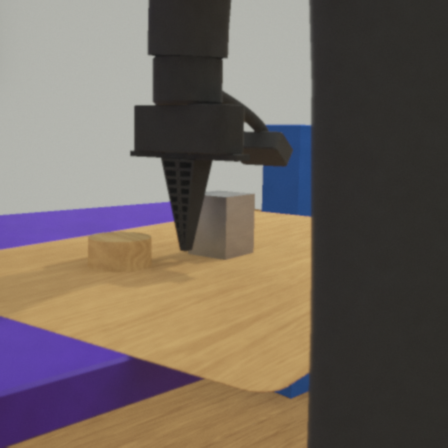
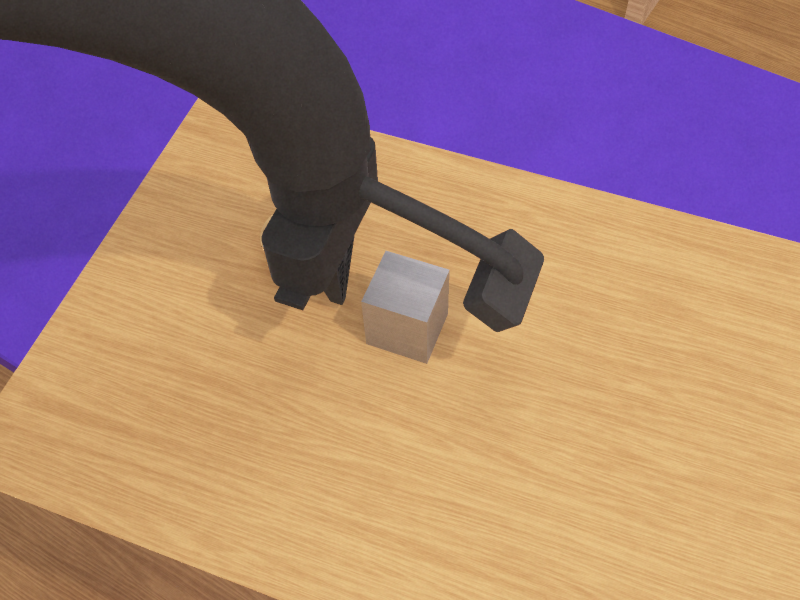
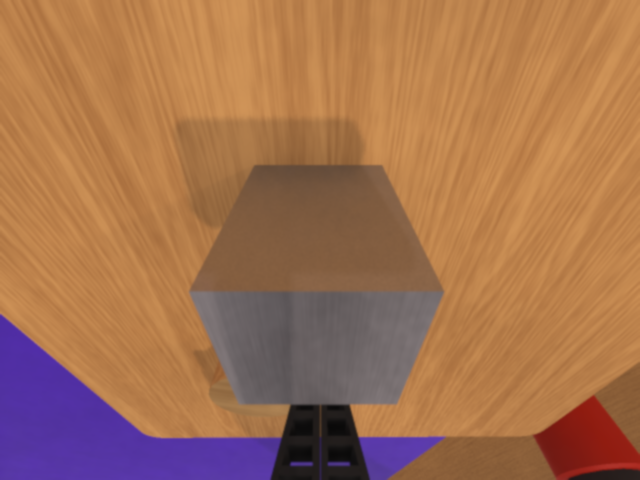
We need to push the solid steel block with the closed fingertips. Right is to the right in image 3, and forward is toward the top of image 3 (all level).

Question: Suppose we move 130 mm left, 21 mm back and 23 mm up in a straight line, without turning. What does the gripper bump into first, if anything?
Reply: Nothing
